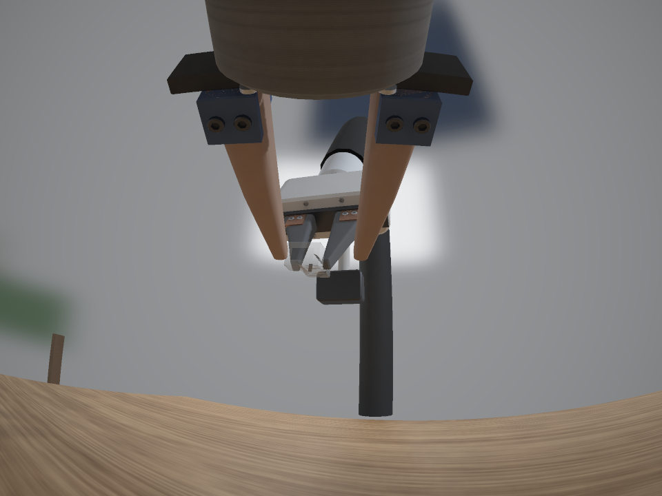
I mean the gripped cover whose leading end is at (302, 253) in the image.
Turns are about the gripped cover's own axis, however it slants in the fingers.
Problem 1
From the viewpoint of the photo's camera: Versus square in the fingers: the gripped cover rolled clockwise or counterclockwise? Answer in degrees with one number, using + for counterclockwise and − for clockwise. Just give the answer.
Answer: -4
